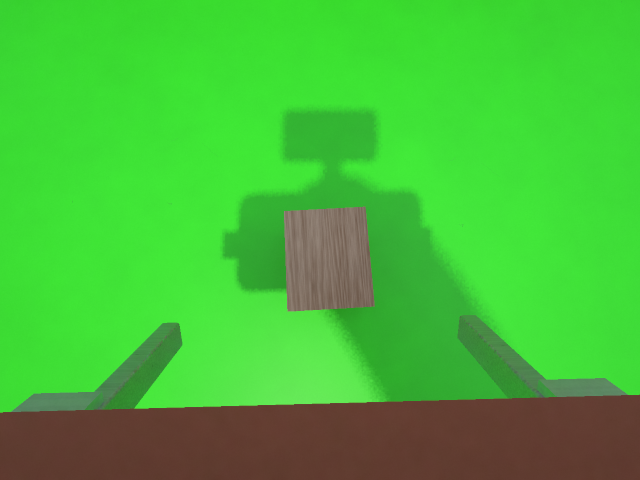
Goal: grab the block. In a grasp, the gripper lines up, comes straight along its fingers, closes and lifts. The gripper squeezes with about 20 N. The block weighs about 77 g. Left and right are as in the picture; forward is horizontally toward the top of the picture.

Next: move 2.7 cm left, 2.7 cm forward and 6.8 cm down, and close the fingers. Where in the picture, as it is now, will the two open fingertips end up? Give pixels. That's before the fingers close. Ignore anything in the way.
(194, 274) and (360, 270)

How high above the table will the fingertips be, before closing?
2.7 cm

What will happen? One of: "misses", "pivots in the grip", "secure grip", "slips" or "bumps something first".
bumps something first
